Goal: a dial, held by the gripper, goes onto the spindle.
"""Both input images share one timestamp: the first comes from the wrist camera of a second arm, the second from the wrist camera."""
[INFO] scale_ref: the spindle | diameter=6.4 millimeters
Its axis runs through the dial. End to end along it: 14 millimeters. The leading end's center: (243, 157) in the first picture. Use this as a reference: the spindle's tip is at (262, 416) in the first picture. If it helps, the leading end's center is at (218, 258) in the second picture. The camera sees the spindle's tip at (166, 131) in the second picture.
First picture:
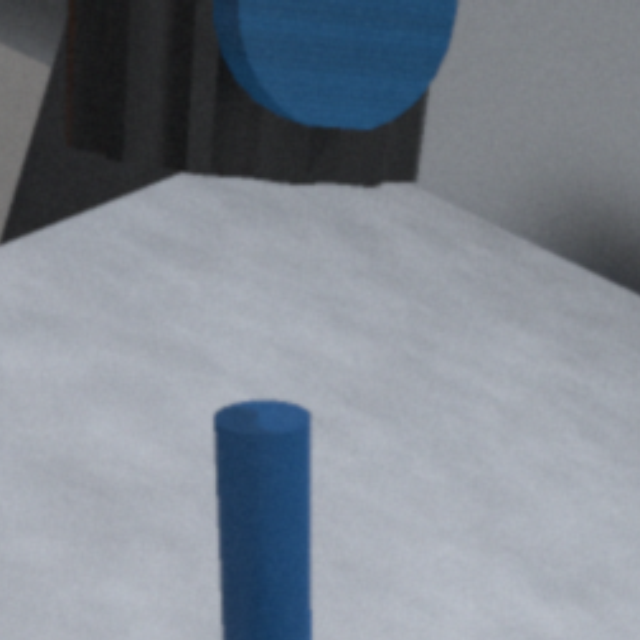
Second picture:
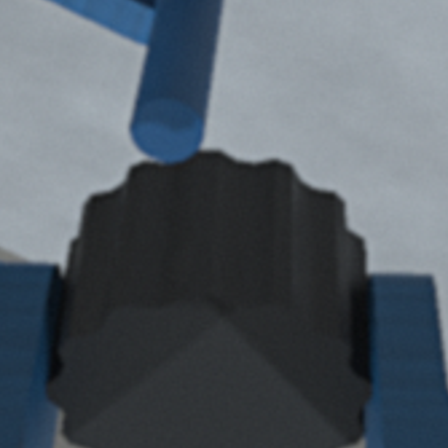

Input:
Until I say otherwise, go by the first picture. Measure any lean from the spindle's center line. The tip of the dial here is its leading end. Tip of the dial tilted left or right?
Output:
Left

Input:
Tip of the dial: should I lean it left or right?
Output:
Right.

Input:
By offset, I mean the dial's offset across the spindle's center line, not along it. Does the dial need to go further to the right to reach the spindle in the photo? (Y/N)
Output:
Y

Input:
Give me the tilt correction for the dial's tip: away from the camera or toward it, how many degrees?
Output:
Away from the camera, 4°

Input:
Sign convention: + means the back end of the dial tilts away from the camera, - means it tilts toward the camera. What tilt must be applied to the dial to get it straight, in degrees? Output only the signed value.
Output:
-4

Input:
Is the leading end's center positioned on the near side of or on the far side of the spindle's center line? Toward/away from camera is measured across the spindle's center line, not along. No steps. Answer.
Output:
far side

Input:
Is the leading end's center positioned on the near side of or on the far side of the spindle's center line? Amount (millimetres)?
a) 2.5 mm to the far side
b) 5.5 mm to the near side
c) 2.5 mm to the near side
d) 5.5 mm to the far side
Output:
d
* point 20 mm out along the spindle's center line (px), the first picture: (255, 91)
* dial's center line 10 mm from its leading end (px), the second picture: (211, 361)
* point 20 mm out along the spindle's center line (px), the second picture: (138, 285)
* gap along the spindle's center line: 15.3 mm
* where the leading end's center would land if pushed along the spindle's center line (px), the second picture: (231, 143)
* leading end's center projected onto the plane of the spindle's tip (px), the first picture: (248, 388)

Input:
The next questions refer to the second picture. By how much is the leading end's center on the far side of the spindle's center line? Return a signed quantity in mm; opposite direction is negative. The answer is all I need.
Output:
0.2

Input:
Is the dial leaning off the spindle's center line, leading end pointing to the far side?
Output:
no

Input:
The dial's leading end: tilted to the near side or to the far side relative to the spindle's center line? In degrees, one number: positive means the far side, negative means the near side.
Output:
-7
